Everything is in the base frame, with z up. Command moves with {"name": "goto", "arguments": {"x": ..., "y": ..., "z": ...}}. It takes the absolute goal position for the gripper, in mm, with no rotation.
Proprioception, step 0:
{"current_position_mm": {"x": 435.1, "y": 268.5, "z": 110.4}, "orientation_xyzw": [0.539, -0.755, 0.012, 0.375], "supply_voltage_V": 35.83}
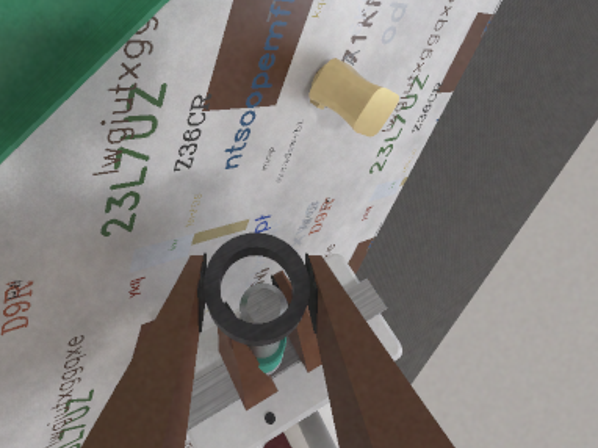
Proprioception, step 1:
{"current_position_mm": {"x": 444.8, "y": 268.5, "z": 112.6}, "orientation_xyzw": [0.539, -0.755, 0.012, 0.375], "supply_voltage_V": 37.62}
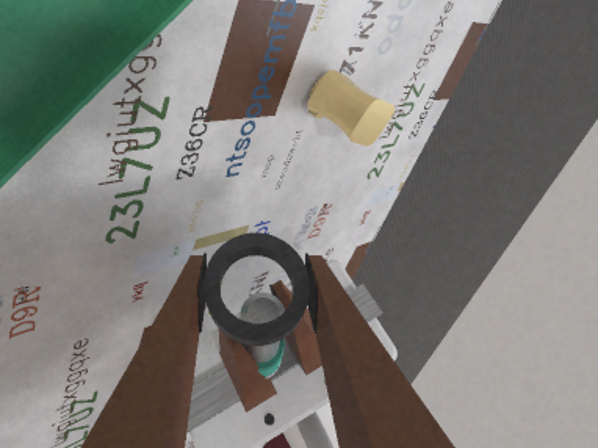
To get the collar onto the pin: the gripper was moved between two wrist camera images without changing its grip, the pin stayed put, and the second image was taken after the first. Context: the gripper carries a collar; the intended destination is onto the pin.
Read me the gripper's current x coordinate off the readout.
444.8
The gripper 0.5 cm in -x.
{"name": "goto", "arguments": {"x": 439.8, "y": 268.5, "z": 112.6}}
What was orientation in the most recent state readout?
[0.539, -0.755, 0.012, 0.375]
